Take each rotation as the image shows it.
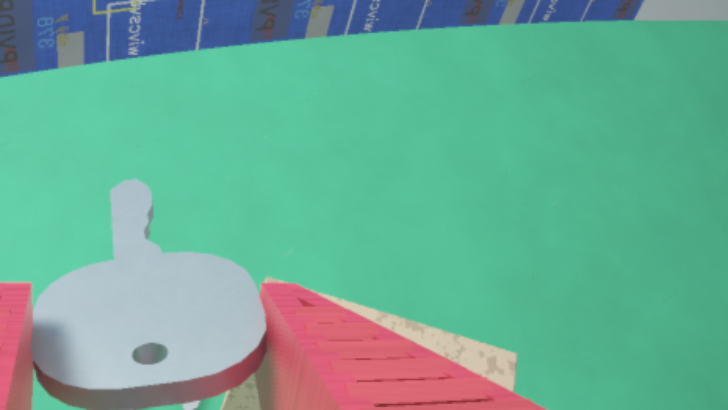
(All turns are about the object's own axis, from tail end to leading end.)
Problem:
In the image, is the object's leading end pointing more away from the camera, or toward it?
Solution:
away

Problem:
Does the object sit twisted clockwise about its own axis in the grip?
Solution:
no
